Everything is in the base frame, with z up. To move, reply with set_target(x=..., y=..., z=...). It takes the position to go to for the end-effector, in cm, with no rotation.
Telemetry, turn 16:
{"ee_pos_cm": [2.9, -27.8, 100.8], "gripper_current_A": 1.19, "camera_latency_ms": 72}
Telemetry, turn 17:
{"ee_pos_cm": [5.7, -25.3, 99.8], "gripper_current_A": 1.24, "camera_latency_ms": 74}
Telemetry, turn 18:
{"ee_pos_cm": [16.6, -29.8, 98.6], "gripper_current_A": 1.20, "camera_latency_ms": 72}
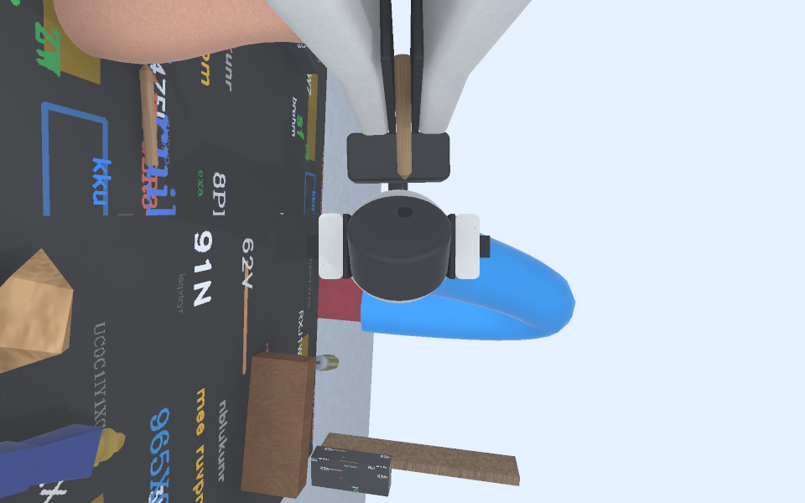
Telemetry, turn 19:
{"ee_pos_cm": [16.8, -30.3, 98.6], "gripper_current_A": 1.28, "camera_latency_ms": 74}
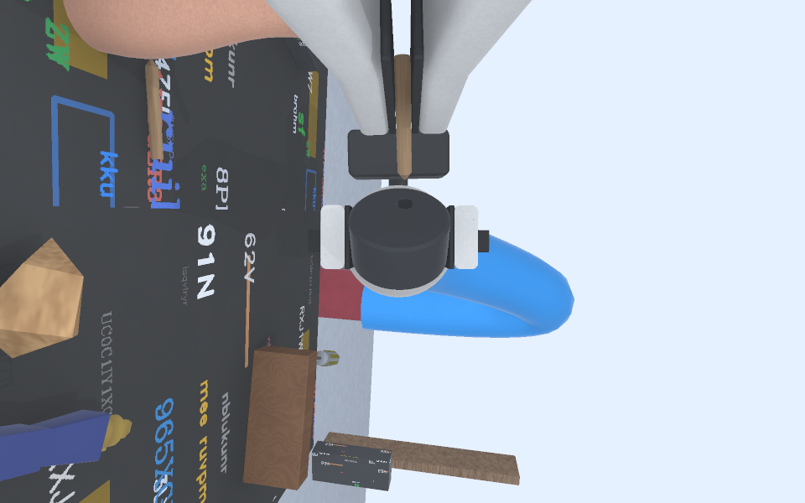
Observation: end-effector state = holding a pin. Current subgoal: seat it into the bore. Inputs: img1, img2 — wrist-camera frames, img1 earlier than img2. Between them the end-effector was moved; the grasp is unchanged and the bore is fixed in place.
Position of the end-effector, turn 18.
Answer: [16.6, -29.8, 98.6]

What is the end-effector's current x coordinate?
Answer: 16.8 cm

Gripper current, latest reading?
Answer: 1.28 A
